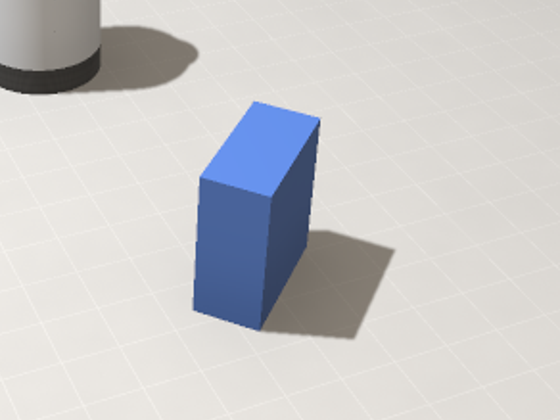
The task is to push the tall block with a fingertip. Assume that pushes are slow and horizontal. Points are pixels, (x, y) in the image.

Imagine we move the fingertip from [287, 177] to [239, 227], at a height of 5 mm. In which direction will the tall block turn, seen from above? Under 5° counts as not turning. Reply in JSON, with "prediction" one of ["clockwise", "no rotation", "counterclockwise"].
{"prediction": "counterclockwise"}
